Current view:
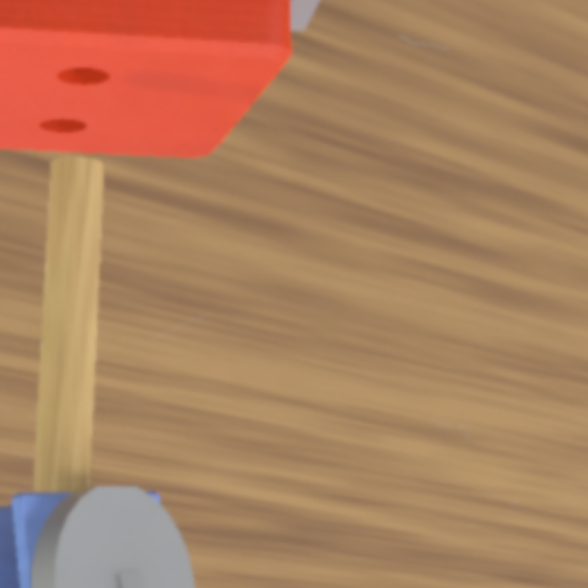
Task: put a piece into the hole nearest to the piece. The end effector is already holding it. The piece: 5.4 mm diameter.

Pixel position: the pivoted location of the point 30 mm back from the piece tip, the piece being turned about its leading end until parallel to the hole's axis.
(74,460)

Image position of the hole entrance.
(83,76)

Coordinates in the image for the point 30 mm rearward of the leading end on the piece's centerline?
(62,459)

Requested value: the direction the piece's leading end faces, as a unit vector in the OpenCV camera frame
[0.04, -0.97, 0.25]

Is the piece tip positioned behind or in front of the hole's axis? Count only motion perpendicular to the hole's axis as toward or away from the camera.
in front

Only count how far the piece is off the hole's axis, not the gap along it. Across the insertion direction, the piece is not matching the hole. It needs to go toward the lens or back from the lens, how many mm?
Back from the lens, 2.7 mm.

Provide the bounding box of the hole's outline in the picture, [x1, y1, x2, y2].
[56, 67, 110, 85]

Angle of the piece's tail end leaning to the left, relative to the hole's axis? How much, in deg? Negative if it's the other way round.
2

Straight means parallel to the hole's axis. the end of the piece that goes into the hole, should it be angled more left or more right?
left

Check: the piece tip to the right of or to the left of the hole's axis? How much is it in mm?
left, 0.5 mm

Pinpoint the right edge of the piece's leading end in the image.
(104,166)

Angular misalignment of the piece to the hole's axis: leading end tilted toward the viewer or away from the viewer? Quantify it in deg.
away, 2°

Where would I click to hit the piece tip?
(77,165)
